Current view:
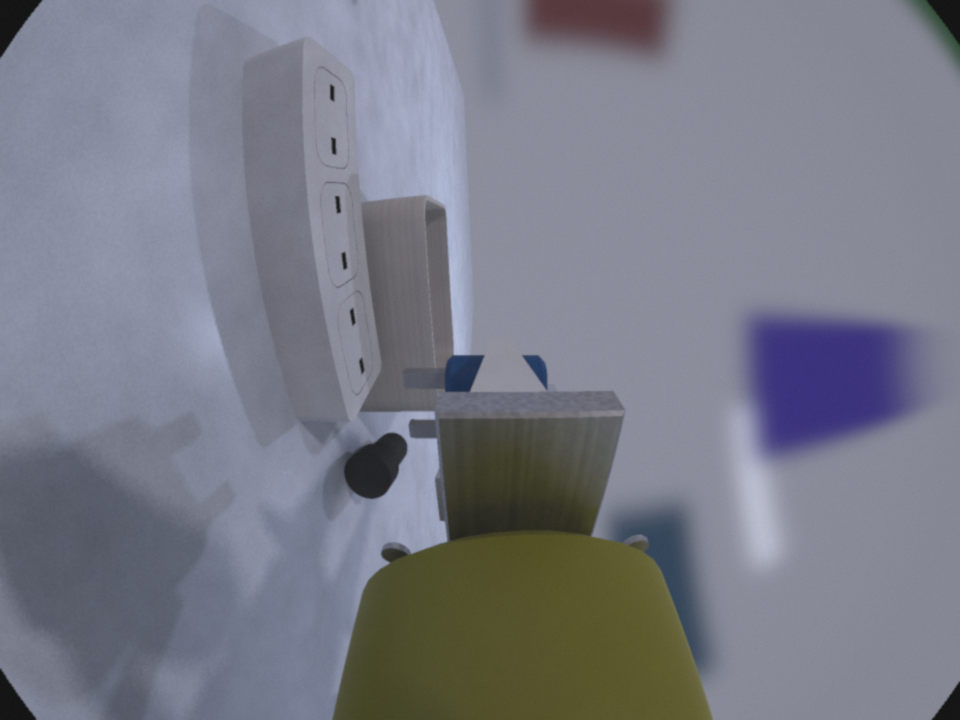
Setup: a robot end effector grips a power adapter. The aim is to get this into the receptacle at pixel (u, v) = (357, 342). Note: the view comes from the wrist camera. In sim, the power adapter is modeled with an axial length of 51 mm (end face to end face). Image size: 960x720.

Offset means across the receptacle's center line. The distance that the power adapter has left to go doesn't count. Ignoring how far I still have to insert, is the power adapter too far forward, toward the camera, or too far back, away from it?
It's too far forward.
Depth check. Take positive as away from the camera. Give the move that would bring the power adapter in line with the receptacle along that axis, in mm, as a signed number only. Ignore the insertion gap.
+8.3
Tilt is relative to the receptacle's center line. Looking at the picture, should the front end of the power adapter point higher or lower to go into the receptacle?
lower
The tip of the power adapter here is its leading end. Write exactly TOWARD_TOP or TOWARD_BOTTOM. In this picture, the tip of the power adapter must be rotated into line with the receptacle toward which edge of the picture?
TOWARD_BOTTOM
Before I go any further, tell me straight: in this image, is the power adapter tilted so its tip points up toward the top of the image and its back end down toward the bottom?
Yes
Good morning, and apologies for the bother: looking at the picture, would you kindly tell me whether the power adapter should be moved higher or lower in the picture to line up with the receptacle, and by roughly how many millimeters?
Higher, by 25.1 mm
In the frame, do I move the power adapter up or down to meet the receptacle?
up
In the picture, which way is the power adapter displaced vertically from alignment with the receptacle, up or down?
Down
